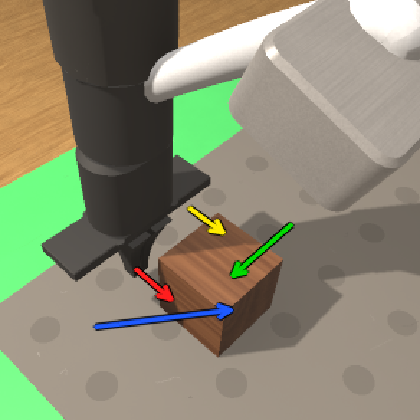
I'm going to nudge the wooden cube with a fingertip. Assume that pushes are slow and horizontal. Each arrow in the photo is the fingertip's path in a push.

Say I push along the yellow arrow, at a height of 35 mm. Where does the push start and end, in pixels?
From (190, 208) to (222, 232)

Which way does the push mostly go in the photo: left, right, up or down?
right

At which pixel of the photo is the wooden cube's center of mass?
(217, 284)

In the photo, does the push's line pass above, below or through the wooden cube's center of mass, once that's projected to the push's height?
Above it

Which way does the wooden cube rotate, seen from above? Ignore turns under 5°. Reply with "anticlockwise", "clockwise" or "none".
clockwise
